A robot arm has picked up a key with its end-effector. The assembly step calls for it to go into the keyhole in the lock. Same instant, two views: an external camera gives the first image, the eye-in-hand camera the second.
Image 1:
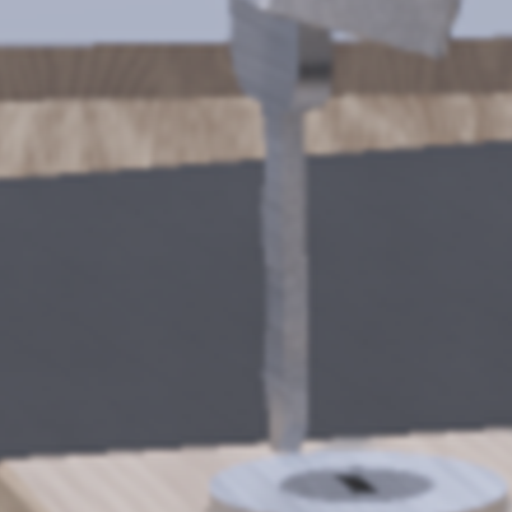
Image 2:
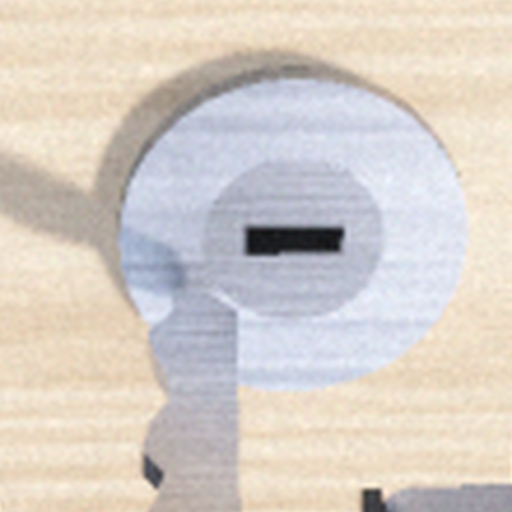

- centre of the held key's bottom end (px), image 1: [285, 451]
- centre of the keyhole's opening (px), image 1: [357, 484]
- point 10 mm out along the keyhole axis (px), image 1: [357, 366]
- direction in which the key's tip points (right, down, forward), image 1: [0.06, 0.97, 0.22]
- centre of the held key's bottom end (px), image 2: [188, 302]
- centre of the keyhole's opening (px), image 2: [294, 240]
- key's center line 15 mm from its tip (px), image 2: [187, 414]
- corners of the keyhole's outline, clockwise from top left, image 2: [244, 226], [343, 225], [342, 254], [244, 254]
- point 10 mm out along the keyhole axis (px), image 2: [302, 308]
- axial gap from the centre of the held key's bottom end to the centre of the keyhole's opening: 1.4 mm
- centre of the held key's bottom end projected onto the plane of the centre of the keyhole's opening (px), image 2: [188, 293]
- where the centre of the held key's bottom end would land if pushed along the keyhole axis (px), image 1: [285, 467]
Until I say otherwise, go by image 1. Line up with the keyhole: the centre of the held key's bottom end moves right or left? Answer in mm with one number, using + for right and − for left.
5.8
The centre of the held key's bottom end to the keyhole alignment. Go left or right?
right
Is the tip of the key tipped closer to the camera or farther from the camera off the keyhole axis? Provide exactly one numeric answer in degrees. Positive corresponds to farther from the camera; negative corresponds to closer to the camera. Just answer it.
-1
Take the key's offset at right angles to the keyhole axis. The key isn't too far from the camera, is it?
Yes, it is.
